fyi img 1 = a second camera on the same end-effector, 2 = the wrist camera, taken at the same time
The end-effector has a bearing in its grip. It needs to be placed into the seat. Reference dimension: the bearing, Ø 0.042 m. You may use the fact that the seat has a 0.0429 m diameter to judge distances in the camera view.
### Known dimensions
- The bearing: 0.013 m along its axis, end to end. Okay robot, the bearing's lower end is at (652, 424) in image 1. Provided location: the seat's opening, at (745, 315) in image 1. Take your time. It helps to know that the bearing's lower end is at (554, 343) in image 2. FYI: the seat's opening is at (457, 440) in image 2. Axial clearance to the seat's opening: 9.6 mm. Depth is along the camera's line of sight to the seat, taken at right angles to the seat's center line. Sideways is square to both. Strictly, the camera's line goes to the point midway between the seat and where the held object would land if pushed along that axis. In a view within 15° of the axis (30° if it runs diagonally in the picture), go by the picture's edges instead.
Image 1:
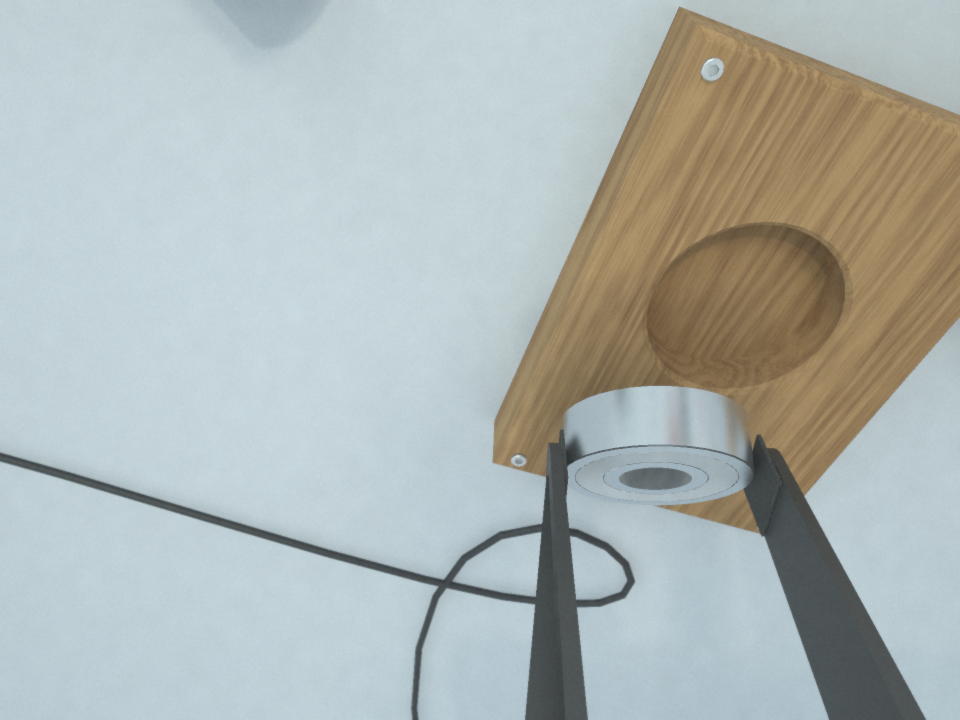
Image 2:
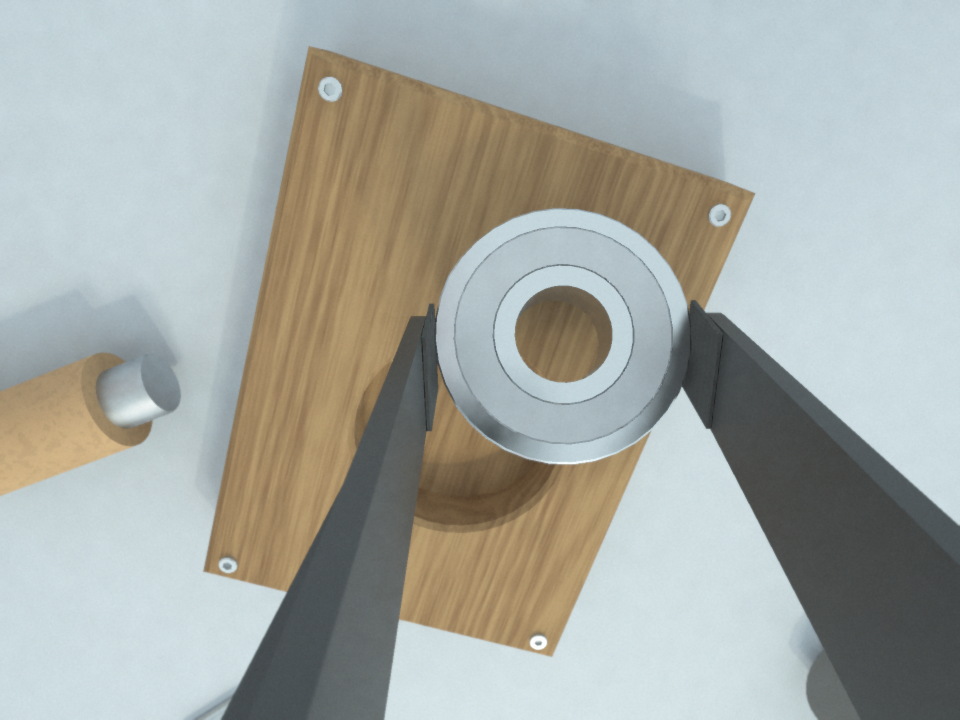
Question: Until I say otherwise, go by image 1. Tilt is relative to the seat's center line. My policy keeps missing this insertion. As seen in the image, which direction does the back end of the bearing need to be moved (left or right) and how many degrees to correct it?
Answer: Right, 12 degrees
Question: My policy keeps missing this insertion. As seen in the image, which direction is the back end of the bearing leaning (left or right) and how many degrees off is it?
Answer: Left, 12 degrees
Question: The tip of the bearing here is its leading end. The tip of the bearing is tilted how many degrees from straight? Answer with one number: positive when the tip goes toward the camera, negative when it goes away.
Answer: +24°
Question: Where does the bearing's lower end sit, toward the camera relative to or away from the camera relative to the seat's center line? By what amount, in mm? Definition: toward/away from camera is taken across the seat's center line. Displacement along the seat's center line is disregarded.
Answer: Away, 14.5 mm
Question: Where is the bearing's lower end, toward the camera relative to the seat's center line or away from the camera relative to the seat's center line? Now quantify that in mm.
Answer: Away, 14.5 mm
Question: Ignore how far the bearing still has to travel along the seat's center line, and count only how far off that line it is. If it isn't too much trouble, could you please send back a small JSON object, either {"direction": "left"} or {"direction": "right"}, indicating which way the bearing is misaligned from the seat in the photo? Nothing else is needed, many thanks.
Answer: {"direction": "left"}
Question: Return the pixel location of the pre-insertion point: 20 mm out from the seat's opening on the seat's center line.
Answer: (770, 369)
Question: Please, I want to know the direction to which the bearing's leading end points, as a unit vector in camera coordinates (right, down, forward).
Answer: [0.06, -0.89, 0.45]
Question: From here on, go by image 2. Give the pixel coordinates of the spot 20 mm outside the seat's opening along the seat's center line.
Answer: (453, 491)
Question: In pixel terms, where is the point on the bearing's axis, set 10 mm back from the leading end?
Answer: (561, 336)
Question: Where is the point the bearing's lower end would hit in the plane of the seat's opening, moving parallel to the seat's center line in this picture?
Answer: (549, 327)
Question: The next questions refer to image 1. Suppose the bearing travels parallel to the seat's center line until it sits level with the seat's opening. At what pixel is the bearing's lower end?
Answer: (646, 398)
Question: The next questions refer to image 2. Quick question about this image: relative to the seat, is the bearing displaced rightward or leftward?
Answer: It's displaced rightward.
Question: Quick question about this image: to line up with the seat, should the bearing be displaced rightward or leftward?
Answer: It should be displaced leftward.
